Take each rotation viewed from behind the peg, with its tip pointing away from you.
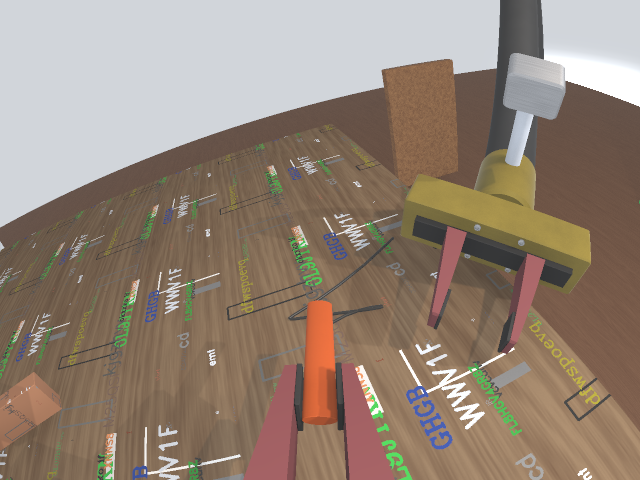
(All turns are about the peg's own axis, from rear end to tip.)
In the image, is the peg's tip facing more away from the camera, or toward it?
Away
